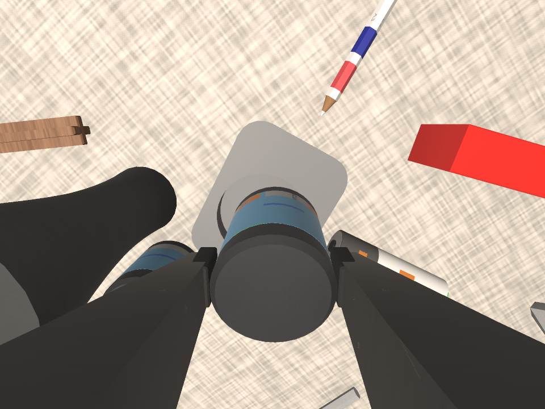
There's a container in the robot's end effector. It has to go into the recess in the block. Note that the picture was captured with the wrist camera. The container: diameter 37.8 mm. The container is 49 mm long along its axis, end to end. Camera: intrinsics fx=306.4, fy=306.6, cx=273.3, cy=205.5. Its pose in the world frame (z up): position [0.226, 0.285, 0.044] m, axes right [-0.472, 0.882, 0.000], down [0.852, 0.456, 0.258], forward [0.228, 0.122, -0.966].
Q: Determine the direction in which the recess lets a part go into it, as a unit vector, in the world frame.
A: [0.00, 0.00, -1.00]

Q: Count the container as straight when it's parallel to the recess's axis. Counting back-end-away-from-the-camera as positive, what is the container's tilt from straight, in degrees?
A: 5 degrees

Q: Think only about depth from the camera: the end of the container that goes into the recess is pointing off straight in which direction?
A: Toward the camera

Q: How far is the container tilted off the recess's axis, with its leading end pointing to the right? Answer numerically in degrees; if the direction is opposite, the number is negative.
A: 1

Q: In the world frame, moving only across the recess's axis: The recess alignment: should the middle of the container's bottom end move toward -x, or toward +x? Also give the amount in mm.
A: 7.2 mm +x

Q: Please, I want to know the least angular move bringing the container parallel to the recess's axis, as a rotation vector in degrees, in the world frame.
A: [1, -5, 0]

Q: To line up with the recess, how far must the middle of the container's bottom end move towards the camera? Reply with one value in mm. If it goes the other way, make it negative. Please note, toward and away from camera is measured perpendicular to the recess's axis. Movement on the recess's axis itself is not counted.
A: -4.7

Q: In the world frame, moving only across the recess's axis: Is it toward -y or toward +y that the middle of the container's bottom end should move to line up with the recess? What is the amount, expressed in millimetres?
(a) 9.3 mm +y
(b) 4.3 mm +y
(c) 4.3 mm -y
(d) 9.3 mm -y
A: c
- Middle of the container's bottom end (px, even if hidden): (275, 226)
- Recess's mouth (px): (261, 218)
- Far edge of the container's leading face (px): (273, 260)
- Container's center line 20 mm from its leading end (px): (274, 248)
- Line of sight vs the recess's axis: 17 deg
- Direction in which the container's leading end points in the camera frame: [0.02, -0.35, 0.94]
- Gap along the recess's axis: 26.1 mm
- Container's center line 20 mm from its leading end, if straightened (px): (275, 243)
